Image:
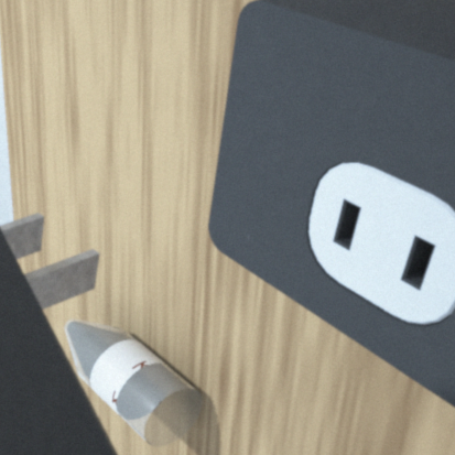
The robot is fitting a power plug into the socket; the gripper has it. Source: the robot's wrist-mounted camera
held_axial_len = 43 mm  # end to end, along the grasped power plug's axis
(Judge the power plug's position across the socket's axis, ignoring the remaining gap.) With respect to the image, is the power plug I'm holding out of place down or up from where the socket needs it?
up
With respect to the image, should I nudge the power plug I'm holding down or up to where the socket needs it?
down
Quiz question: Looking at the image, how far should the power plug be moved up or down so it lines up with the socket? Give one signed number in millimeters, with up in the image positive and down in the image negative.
-16.2 mm
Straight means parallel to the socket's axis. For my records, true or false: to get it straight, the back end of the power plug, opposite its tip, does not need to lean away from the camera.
False
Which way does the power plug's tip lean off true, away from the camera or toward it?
Away
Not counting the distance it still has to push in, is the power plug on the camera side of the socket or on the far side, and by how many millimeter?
On the far side, 12.5 mm.
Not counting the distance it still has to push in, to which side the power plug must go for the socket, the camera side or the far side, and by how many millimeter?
To the camera side, 12.5 mm.
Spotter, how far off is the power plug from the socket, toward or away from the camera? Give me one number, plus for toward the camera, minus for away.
-12.5 mm
